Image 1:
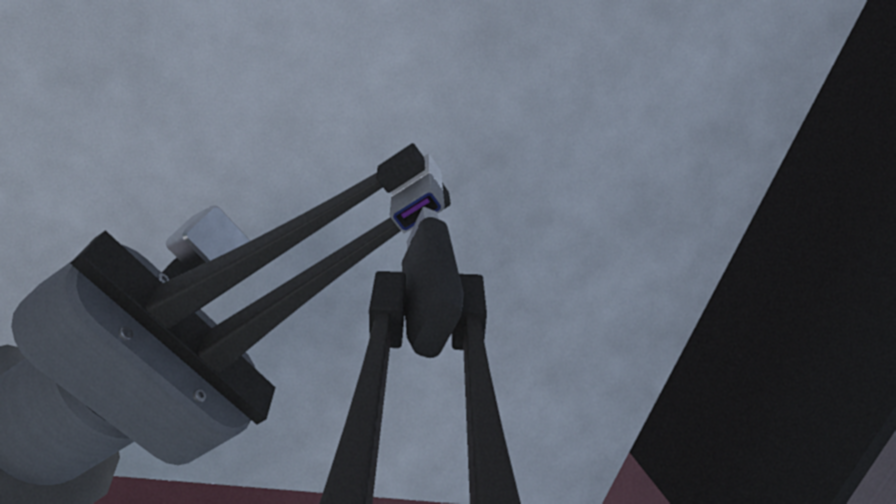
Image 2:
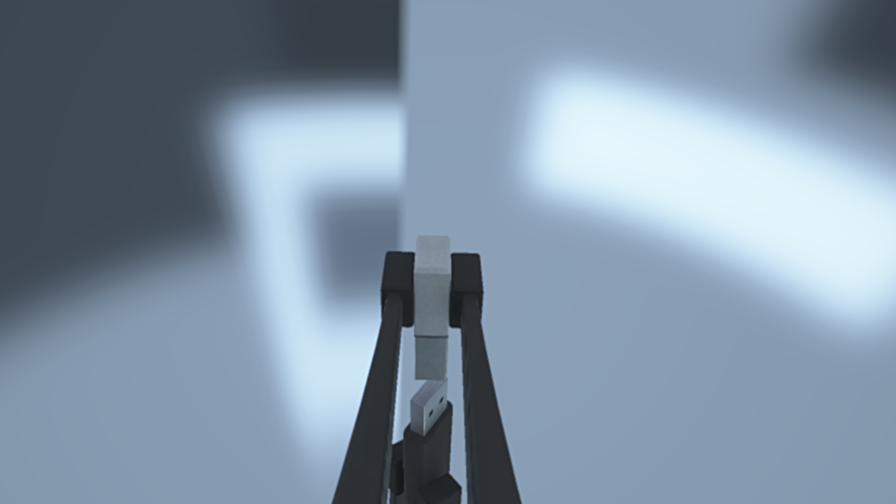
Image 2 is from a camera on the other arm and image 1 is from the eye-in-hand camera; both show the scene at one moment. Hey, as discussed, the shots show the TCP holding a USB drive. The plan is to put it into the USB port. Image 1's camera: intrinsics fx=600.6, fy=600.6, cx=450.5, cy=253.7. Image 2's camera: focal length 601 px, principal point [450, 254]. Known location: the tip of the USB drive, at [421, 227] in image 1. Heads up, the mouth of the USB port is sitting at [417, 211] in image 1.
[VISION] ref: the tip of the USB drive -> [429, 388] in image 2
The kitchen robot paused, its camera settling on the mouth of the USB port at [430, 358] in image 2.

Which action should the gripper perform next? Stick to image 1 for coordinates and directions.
Swing the USB drive's rear end 3 degrees to the left and 2 degrees away from the viewer, pivoting on its leading end. Turn it 31 degrees clockwise, as seen from its rear end. Move the USB drive 1.3 mm to the left and 0.7 mm away from the viewer. Then guide it straight in.

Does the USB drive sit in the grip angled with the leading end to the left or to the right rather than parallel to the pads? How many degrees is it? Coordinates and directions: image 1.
Left, 5 degrees

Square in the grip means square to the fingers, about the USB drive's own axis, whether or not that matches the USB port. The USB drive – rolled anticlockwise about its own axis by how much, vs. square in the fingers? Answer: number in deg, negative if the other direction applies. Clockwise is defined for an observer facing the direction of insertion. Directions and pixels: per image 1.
-23

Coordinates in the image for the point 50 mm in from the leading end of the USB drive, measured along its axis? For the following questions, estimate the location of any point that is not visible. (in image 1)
[435, 324]

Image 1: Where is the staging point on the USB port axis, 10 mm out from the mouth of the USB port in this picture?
[417, 226]

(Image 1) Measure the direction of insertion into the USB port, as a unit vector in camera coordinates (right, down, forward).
[-0.05, -0.49, 0.87]

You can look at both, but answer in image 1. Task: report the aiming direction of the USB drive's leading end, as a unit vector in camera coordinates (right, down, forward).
[-0.10, -0.46, 0.88]

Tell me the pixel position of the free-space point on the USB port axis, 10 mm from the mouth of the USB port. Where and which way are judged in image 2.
[430, 387]

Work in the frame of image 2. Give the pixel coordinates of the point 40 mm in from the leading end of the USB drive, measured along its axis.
[427, 478]

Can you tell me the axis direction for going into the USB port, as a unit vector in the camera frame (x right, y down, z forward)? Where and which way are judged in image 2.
[0.03, -0.85, -0.53]

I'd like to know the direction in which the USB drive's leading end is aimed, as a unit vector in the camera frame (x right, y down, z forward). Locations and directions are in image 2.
[0.03, -0.81, -0.58]

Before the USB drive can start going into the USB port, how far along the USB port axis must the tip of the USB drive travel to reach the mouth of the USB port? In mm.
11.8 mm

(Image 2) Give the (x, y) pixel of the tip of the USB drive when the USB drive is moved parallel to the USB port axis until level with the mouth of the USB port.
[430, 354]

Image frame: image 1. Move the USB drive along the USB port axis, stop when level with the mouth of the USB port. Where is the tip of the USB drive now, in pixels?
[421, 209]
